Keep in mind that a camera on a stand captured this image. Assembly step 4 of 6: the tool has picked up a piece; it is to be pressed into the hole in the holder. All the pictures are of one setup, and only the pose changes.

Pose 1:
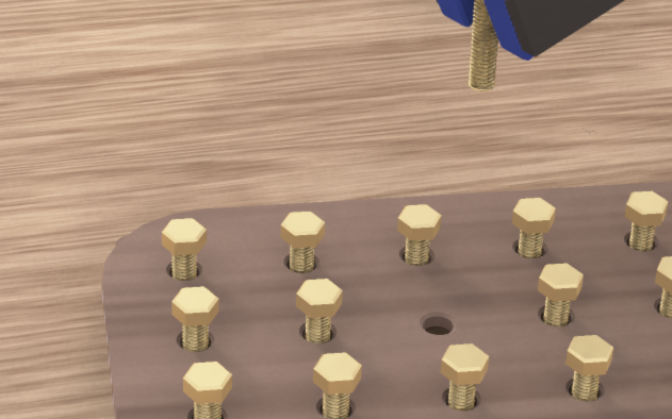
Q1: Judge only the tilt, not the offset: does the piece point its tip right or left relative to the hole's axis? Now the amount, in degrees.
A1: right, 1°
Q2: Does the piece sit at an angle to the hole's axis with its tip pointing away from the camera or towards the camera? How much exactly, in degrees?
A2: towards, 1°
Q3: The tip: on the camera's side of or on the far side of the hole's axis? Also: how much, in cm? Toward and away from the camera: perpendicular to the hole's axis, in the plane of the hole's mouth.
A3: far side, 0.1 cm
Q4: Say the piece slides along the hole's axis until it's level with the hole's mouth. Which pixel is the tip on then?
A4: (460,320)
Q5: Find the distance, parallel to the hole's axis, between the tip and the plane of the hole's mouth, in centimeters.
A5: 4.4 cm

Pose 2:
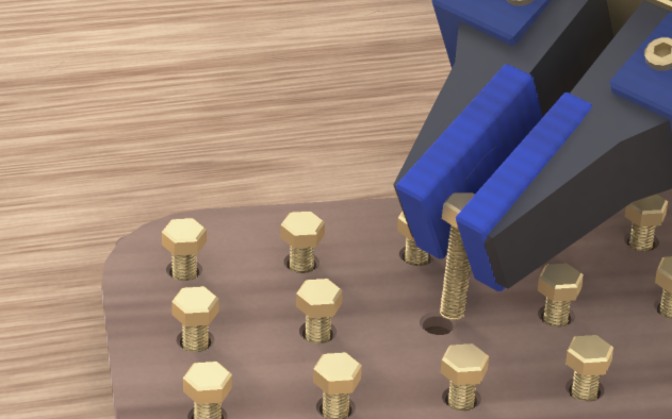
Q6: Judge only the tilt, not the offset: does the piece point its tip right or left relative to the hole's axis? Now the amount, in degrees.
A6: left, 2°
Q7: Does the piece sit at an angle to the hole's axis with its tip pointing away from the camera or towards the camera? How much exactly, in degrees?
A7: towards, 6°
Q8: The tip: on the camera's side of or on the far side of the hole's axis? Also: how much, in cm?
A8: far side, 0.1 cm
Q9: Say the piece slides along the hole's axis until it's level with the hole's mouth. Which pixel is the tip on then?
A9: (451,320)
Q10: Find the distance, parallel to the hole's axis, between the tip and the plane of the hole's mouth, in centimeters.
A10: 0.1 cm

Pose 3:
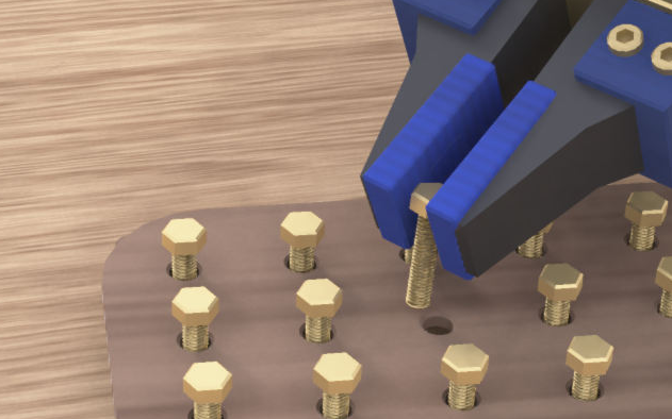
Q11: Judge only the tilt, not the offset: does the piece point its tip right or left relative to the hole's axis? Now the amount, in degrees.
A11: left, 4°
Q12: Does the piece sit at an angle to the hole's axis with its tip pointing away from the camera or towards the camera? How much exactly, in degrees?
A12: towards, 6°
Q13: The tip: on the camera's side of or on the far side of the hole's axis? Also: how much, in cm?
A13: far side, 0.2 cm
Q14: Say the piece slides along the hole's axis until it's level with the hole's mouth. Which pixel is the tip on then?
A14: (416,312)
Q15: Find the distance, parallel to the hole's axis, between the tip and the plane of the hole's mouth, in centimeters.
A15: 0.2 cm

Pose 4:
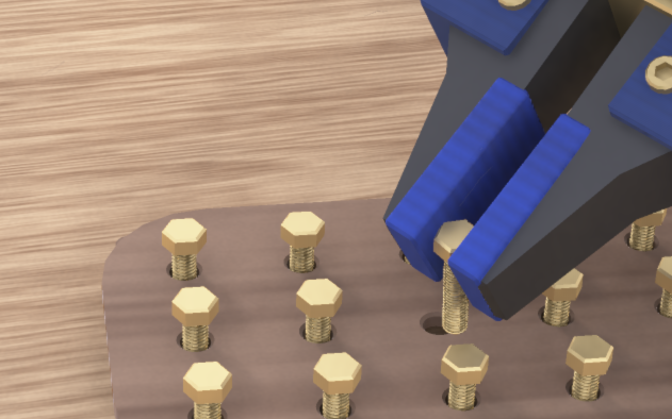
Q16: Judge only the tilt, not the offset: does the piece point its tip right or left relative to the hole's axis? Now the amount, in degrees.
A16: right, 2°
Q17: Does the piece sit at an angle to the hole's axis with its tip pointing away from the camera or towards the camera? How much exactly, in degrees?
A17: away, 11°
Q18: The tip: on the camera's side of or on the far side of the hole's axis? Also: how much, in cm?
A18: camera's side, 0.8 cm
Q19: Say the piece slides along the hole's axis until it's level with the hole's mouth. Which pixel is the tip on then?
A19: (452,357)
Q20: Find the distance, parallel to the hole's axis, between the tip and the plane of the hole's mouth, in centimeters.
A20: 0.6 cm

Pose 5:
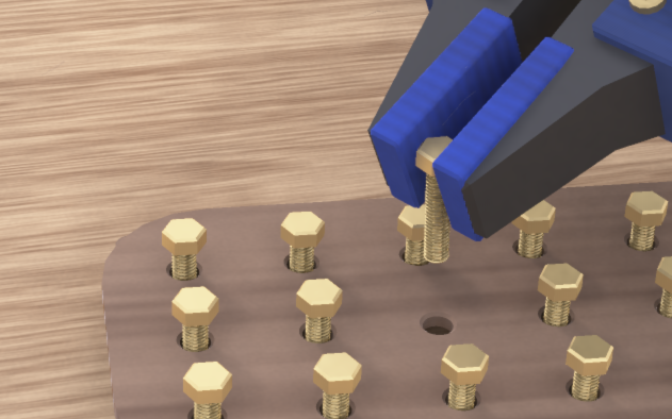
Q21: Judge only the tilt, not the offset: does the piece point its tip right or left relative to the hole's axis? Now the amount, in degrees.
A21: right, 2°
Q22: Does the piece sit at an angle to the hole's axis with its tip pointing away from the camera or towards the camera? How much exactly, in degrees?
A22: away, 1°
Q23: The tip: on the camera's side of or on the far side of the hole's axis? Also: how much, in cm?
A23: camera's side, 0.1 cm
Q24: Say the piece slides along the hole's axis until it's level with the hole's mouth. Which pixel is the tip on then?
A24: (430,324)
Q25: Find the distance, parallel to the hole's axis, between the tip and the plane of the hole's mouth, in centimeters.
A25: 1.4 cm
